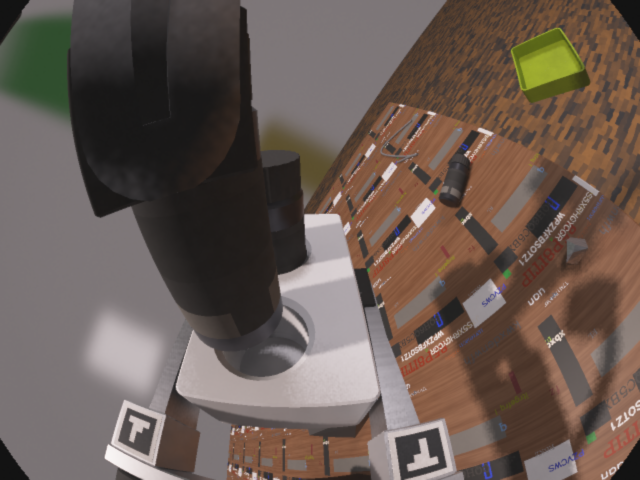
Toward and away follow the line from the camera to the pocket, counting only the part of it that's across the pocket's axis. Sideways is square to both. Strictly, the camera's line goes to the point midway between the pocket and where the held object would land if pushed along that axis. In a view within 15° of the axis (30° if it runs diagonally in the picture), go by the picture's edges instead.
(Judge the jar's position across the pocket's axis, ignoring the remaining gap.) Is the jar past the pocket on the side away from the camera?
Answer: Yes

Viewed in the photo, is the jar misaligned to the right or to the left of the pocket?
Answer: Left

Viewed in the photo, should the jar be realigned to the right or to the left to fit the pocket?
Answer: Right

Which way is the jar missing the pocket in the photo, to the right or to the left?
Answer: It's missing it to the left.
